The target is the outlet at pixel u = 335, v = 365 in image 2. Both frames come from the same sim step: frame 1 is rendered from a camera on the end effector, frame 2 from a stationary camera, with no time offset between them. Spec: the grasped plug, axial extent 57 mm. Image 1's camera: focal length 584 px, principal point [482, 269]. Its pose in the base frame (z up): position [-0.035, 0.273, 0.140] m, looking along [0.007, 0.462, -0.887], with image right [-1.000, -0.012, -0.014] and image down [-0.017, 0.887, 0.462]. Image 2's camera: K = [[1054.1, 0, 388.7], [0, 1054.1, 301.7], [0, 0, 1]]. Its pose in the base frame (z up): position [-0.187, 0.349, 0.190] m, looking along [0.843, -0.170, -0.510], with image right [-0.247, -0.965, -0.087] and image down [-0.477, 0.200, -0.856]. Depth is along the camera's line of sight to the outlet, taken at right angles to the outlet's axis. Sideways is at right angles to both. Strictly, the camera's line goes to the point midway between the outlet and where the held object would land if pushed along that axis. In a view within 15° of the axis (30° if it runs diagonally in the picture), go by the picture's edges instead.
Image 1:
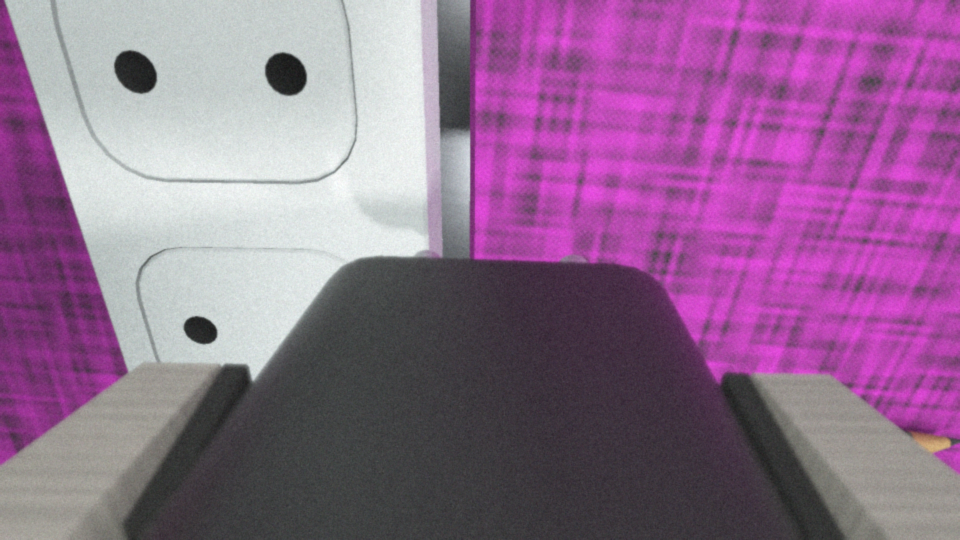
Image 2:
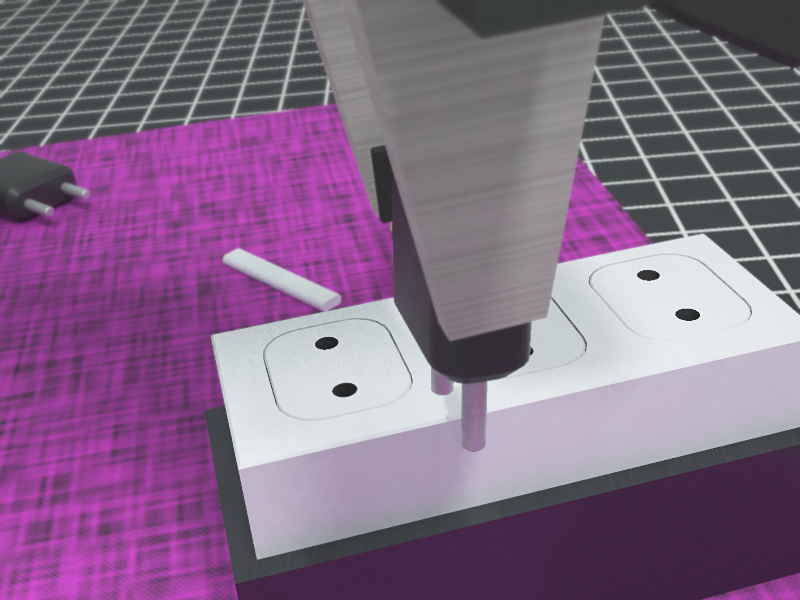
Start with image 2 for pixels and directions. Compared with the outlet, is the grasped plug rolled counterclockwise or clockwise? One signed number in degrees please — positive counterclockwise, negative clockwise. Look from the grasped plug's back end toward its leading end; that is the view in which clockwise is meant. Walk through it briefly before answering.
Across its leading end, its midline runs from [446, 419] to [467, 415]
Matched to the outlet, that would run from [446, 419] to [467, 415]
So it's rolled about 0°
Answer: 0
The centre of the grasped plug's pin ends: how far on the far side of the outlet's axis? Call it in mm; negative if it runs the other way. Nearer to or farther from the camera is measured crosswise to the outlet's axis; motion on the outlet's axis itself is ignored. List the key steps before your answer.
Image 2: leading end at [457, 417], outlet at [335, 365]
Image 1: leading end at [499, 266], outlet at [261, 331]
Let g be the gap along the axis, d the offset away from image 2's camera, and s the offset to the right in image 2
s ≈ 22.9 mm
In image 2 it looks -12.5 mm out along the axis: 0.83 g + 0.55 d - 0.03 s = -12.5
In image 1 it looks 21.2 mm across the axis (right is positive): -0.92 d - 0.4 s = 21.2
Solving: g = 7.6 mm, d = -33.0 mm
Answer: -33.0
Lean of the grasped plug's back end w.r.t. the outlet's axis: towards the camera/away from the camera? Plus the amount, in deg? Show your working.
Leading end at [457, 417]
10 mm back along its center line: [457, 370]
If it were straight, that would be at [454, 372]
The difference has a component of 1.8 px away from the camera
At about 3.2 px/mm, that's 1.8 / 3.2 = 0.6 mm
Its back end leans asin(0.6 / 10) = 3° that way, so its leading end points towards the camera
Answer: Away, 3 deg
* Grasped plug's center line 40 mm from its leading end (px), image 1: [482, 490]
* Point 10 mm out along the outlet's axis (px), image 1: [236, 370]
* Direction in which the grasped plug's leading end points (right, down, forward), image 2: [0.02, 0.89, 0.46]
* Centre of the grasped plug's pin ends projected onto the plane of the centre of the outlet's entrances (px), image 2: [459, 451]
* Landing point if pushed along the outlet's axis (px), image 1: [498, 241]
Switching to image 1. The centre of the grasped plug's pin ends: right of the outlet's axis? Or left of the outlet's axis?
Right
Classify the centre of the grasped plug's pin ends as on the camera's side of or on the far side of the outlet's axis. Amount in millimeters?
Camera's side, 28.5 mm
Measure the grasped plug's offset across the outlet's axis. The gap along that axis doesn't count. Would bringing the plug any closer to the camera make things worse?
Yes
